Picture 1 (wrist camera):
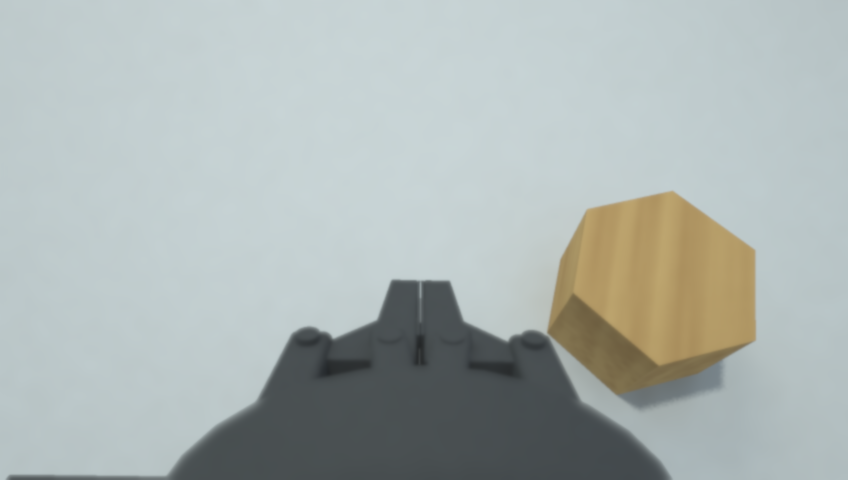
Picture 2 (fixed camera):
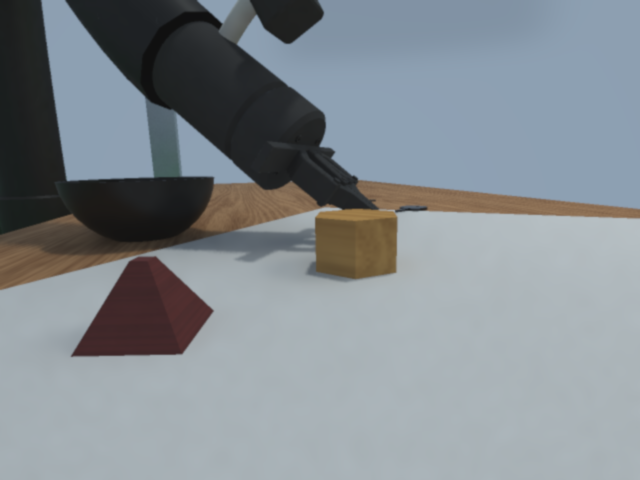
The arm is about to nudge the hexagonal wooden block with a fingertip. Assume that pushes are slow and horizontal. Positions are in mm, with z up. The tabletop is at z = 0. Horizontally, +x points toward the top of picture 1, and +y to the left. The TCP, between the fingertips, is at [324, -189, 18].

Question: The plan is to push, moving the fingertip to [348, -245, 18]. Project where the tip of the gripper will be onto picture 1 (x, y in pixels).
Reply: [636, 218]

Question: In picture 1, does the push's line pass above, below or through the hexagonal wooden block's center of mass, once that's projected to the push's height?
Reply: Above it

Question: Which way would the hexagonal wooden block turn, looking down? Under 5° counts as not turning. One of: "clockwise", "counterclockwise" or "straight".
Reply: clockwise
